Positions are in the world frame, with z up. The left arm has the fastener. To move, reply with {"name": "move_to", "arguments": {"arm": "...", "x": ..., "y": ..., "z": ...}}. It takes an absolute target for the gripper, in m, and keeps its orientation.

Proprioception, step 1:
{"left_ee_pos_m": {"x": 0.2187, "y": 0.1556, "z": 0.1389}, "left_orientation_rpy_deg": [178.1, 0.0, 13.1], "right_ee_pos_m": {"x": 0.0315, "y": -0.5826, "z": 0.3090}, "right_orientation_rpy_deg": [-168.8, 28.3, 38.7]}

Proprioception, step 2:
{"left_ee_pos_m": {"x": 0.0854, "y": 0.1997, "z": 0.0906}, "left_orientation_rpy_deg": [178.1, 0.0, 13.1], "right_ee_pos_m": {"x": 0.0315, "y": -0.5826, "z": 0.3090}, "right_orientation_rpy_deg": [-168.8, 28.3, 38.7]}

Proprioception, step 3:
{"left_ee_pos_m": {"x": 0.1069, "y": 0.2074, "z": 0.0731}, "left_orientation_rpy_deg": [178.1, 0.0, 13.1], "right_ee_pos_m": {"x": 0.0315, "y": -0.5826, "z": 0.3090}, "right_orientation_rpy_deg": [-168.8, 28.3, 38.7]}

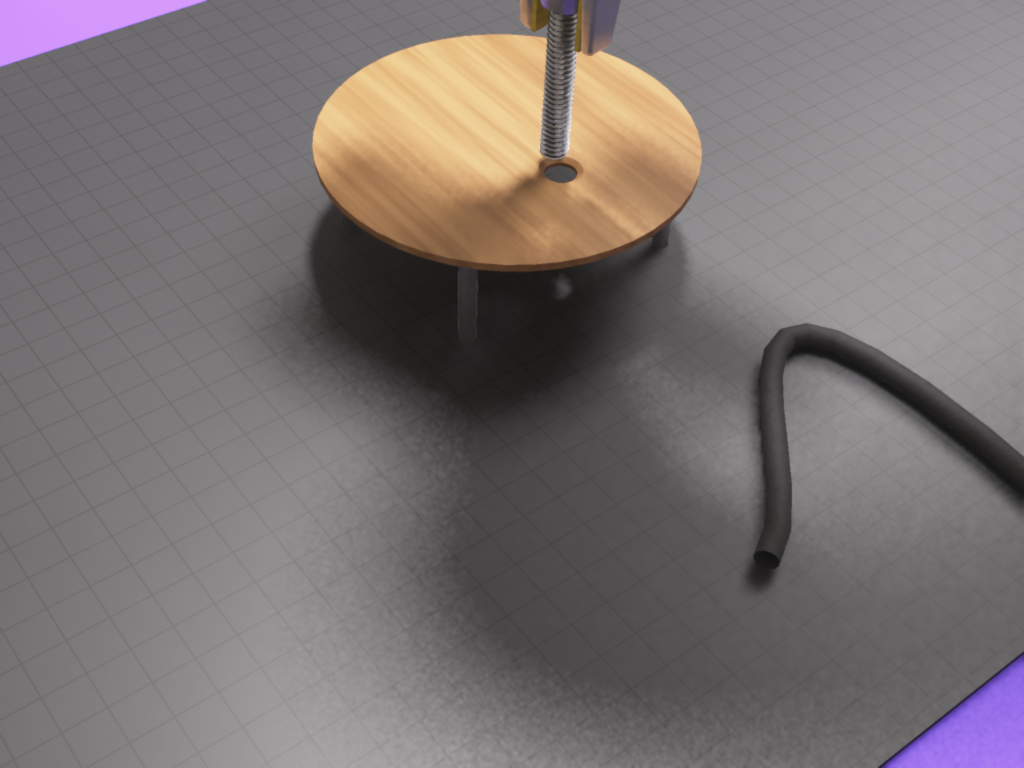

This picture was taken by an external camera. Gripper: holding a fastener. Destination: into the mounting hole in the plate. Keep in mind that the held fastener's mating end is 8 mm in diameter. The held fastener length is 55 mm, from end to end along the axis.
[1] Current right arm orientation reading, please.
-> [-168.8, 28.3, 38.7]

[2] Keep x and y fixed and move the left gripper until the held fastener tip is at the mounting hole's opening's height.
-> {"name": "move_to", "arguments": {"arm": "left", "x": 0.1069, "y": 0.2074, "z": 0.0700}}

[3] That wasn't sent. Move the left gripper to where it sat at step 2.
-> {"name": "move_to", "arguments": {"arm": "left", "x": 0.0854, "y": 0.1997, "z": 0.0906}}
